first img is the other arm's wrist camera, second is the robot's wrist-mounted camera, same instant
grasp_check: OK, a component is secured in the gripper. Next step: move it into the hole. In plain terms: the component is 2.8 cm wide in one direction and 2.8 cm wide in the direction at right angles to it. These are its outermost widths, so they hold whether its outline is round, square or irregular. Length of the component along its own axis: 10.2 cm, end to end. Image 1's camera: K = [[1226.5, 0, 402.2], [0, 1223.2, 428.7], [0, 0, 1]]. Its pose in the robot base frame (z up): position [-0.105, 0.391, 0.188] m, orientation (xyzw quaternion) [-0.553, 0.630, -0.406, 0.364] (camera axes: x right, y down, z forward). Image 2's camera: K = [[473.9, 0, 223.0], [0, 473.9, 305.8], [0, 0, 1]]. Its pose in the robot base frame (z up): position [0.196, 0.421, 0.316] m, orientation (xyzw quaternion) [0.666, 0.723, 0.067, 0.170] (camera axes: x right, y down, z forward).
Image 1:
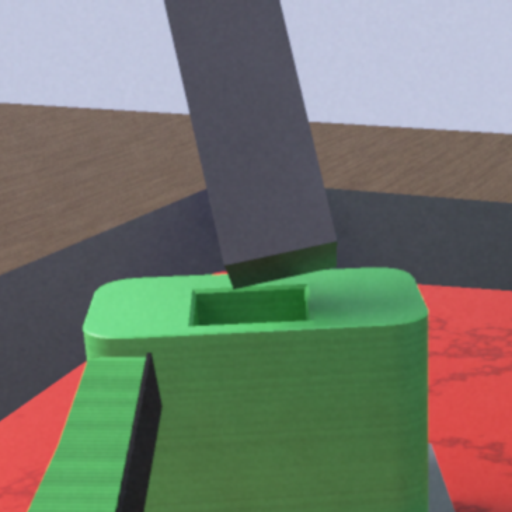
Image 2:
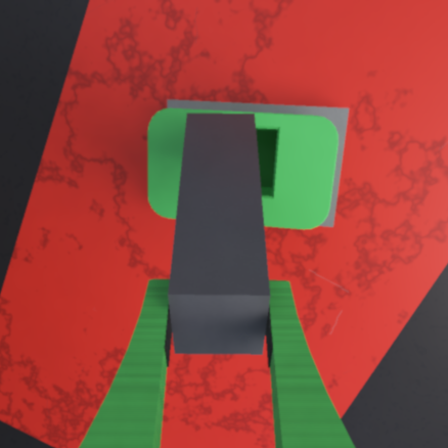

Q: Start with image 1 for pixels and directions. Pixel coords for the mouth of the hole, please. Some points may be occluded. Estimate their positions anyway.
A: (251, 304)

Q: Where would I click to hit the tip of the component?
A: (283, 266)

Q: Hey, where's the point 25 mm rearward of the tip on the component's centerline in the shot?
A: (261, 173)

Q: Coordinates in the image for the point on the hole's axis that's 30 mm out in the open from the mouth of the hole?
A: (243, 191)

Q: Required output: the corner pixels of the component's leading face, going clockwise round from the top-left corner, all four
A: (224, 265), (337, 241), (336, 267), (233, 289)

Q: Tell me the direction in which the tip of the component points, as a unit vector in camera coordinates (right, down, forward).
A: [0.23, 0.97, -0.08]

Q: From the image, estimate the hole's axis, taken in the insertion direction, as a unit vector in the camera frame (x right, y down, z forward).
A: [0.01, 0.91, 0.41]

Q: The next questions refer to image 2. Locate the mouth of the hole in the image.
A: (242, 161)

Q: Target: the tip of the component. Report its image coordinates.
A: (220, 144)

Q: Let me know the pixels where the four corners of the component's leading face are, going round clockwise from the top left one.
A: (186, 112), (254, 113), (250, 172), (189, 171)

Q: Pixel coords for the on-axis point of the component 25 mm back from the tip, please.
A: (220, 177)

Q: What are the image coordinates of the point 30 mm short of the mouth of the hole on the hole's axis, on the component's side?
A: (233, 164)

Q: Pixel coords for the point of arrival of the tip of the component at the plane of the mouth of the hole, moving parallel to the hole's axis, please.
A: (224, 144)

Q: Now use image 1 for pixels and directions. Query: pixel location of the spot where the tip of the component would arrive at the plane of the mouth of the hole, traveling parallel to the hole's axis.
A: (285, 311)

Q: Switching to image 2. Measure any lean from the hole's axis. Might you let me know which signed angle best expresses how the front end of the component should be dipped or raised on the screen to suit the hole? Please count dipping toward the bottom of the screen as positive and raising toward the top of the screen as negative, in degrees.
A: +30°

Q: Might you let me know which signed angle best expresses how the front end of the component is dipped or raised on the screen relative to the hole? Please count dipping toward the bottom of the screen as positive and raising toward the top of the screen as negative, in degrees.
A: -30°

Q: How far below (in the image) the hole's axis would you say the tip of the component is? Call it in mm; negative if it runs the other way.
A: -8
